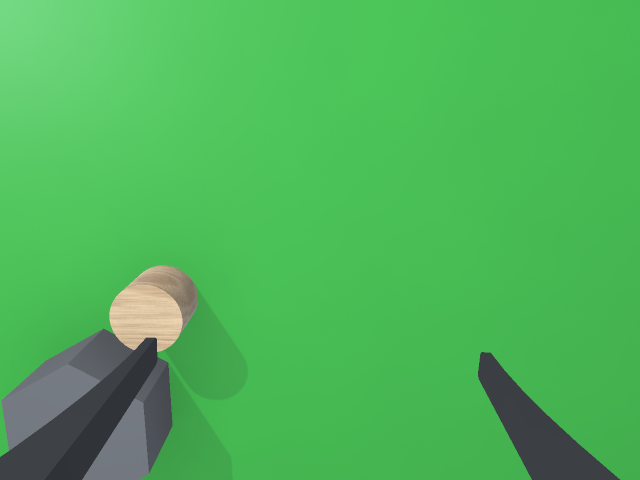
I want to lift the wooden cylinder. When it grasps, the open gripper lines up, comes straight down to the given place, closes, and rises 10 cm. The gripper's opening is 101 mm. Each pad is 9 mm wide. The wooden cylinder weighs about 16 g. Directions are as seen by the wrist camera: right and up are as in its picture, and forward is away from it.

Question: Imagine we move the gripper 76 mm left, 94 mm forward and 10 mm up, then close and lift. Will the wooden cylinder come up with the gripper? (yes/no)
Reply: yes
